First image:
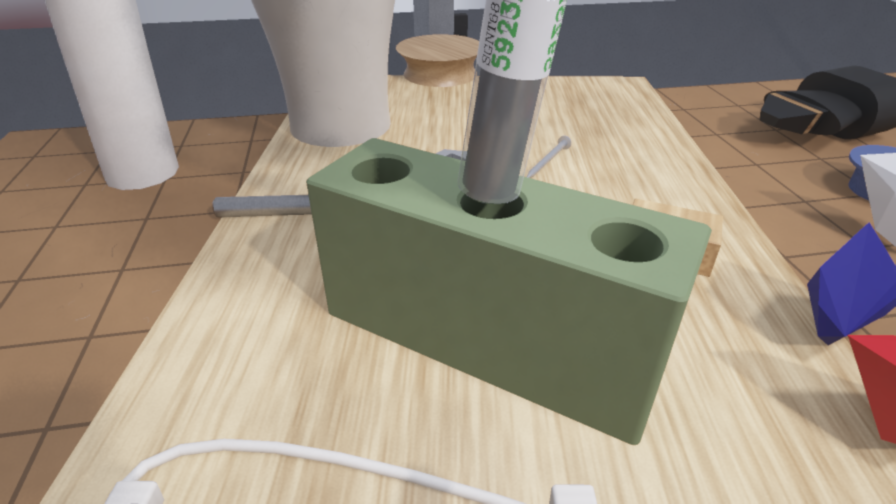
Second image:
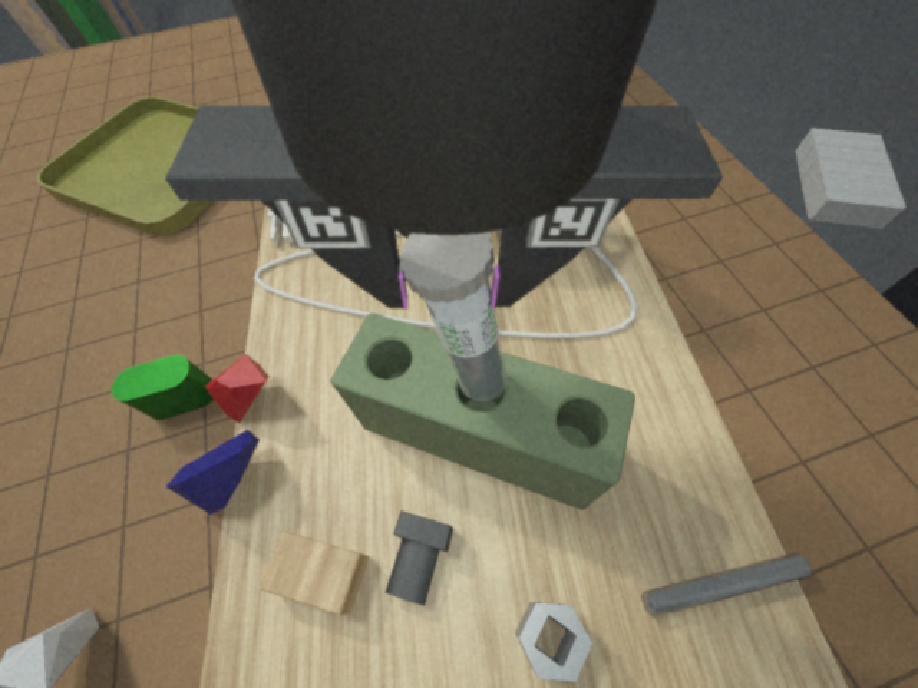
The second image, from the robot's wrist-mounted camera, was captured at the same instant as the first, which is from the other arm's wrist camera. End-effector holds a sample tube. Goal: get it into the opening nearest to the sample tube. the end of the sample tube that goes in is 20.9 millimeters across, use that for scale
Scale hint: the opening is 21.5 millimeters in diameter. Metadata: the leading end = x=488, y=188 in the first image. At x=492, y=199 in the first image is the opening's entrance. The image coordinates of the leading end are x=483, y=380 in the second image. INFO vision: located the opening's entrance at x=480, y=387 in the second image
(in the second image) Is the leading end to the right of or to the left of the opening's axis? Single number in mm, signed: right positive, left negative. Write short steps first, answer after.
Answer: Leading end at x=483, y=380, opening at x=480, y=387
Gap along the axis ≈ 5.1 mm
Pushed straight in, it lands at x=483, y=385
Its miss has a component of 2.9 px right
Scale that way ≈ 2.24 px/mm
Offset = 2.9 / 2.24 = 1.3 mm
Final answer: 1.3
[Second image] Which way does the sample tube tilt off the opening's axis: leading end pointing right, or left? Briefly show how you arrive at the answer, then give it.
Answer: Leading end at x=483, y=380
50 mm back along its center line: x=464, y=317
If it were straight, that would be at x=484, y=317
The difference has a component of 19.1 px left
At about 2.96 px/mm, that's 19.1 / 2.96 = 6.5 mm
Its top leans asin(6.5 / 50) = 7° that way, so its leading end points right
Final answer: right
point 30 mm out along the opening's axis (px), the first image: x=496, y=115
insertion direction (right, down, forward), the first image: [0.00, 0.80, 0.59]
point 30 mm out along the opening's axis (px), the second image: x=480, y=355
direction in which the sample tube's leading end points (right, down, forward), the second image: [0.18, 0.50, 0.85]
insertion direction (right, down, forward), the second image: [0.05, 0.50, 0.86]
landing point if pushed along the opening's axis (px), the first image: x=487, y=201
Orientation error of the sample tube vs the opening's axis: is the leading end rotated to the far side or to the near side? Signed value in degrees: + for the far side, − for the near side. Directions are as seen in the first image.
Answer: 1
